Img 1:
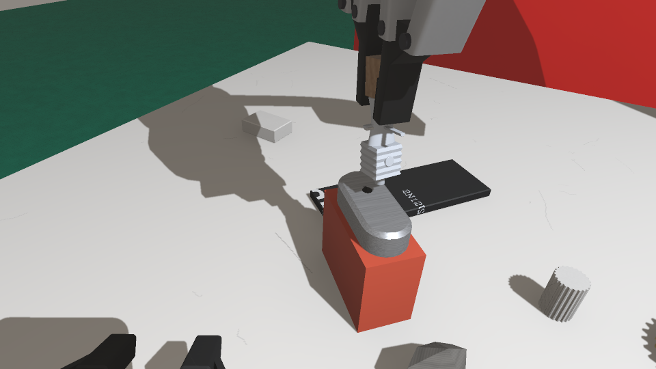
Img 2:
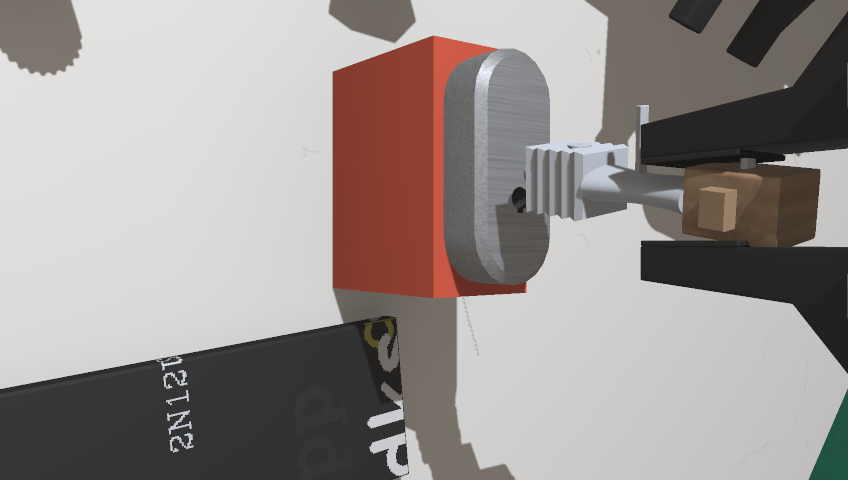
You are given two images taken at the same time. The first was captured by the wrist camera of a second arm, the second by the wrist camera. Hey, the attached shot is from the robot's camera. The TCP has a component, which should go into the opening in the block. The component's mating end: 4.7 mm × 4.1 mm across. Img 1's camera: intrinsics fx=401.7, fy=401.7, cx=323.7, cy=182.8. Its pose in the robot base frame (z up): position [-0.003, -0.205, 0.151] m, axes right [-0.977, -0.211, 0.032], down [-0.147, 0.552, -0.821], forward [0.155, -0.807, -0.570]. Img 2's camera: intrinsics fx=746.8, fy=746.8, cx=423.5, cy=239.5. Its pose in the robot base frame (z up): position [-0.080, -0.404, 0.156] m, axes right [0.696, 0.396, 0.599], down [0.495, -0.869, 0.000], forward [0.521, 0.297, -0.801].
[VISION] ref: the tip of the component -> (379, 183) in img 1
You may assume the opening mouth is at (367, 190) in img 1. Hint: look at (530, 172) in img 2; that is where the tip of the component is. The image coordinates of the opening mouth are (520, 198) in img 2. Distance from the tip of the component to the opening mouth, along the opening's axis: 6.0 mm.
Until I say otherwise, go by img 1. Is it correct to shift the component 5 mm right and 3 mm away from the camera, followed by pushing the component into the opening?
No. That move goes the wrong way. Tilt the component's rear end 5° right and 9° toward the camera, pivoting on its tip. Twist it 10° clockwise, as seen from its rear end. Shift the component 5 mm left and 3 mm away from the camera. Then push it straight in.
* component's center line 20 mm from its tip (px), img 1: (381, 137)
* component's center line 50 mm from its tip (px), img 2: (795, 209)
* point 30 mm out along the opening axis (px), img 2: (649, 190)
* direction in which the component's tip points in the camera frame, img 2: [-0.59, -0.17, 0.79]
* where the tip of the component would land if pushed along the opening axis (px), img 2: (508, 174)
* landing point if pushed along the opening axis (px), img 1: (378, 195)

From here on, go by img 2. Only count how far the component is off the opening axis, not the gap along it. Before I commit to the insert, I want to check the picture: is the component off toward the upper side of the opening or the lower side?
It's off toward the upper side in the picture.

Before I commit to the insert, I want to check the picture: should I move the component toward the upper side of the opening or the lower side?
Move it toward the lower side in the picture.
